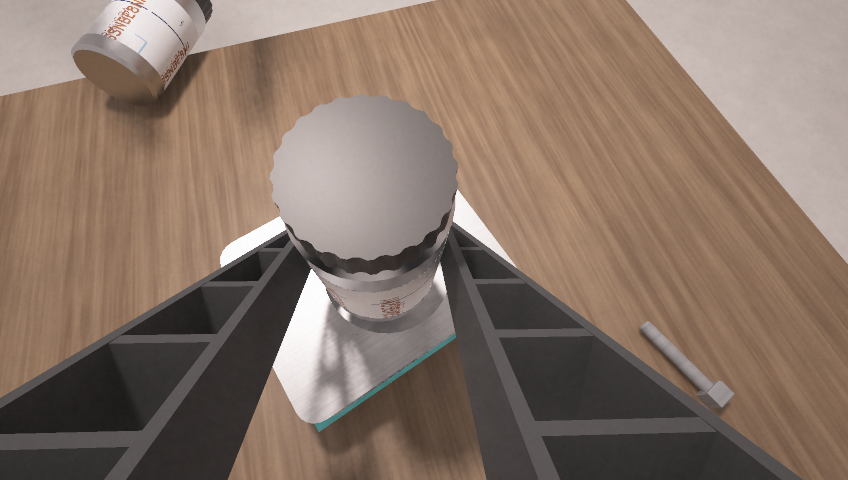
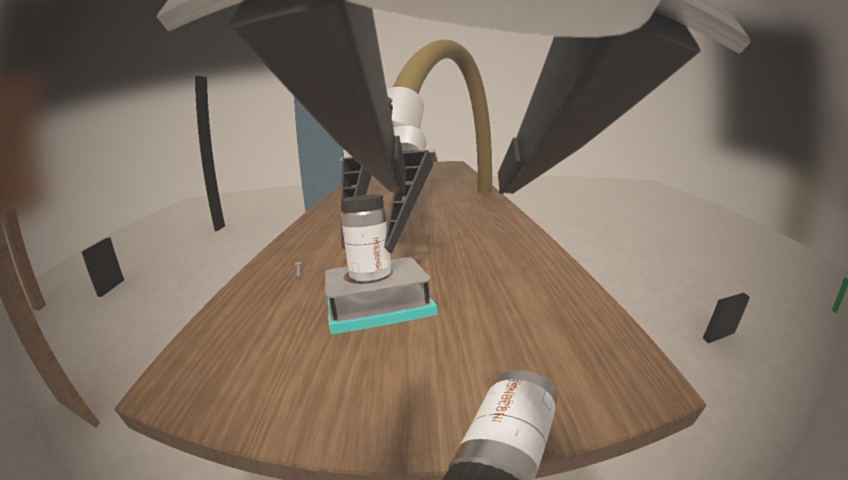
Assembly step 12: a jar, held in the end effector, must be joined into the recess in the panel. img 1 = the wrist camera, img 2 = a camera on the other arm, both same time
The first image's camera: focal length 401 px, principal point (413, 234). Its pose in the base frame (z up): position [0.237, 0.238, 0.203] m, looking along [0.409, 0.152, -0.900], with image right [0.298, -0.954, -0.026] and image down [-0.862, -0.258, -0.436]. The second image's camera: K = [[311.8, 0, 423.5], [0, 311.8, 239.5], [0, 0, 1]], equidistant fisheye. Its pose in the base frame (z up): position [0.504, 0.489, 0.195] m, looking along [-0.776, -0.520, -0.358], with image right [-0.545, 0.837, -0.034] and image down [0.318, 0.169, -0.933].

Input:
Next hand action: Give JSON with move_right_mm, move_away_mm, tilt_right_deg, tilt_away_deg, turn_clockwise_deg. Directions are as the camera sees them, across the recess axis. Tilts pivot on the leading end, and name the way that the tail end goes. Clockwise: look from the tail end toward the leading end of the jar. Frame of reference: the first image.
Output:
{"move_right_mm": 2.9, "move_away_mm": -0.5, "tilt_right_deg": 0, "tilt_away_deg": 0, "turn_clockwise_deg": 0}
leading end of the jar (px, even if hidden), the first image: (380, 267)
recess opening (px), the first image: (387, 268)
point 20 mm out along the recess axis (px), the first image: (386, 254)
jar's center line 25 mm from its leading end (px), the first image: (377, 249)
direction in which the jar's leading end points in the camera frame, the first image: [-0.03, 0.35, 0.94]
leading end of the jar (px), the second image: (370, 274)
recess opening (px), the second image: (368, 274)
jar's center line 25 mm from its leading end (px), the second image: (367, 252)
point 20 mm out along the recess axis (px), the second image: (365, 256)
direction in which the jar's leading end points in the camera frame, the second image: [0.07, 0.96, 0.26]
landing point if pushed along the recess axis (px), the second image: (370, 274)
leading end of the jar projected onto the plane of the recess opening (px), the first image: (380, 268)
